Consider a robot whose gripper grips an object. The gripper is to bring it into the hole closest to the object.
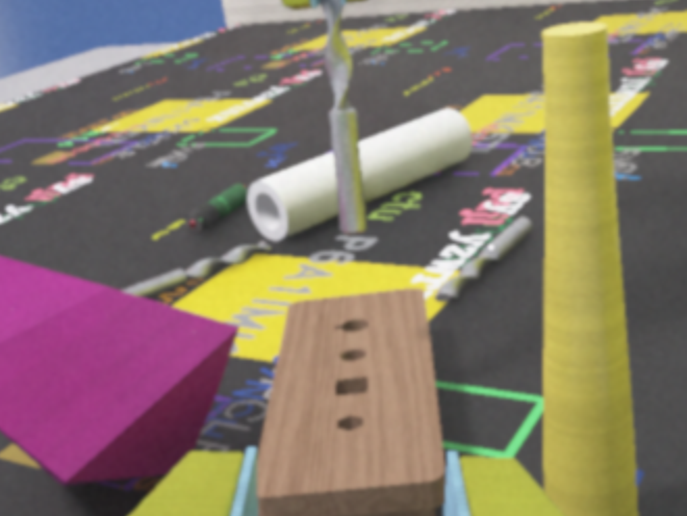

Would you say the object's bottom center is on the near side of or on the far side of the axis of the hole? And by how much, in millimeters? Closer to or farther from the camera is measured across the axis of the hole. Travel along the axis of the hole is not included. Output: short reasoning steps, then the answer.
Bottom at (354, 231), hole at (353, 353)
Gap along the axis ≈ 37.7 mm
Pushed straight in, it lands at (371, 350)
Its miss has a component of 0.5 px to the far side
Scale that way ≈ 1.54 px/mm
Offset = 0.5 / 1.54 = 0.3 mm
So: far side, 0.3 mm
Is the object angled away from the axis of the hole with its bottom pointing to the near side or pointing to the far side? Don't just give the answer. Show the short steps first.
If it were straight, the object would be seen about 70° from end-on
It's seen about 78° from end-on
Its top leans 78 - 70 = 8° to the far side, so its bottom points to the near side
So: near side
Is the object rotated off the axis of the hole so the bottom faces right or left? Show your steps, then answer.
Bottom at (354, 231)
50 mm back along its center line: (336, 45)
If it were straight, that would be at (328, 49)
The difference has a component of 9.0 px right
At about 3.85 px/mm, that's 9.0 / 3.85 = 2.3 mm
Its top leans asin(2.3 / 50) = 3° that way, so its bottom points left
So: left
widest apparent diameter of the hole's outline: 26 px
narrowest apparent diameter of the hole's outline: 12 px
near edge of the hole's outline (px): (353, 359)
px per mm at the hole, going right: 3.4
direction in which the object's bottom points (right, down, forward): [0.10, 0.95, 0.29]
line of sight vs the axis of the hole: 63°
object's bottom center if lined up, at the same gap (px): (335, 234)
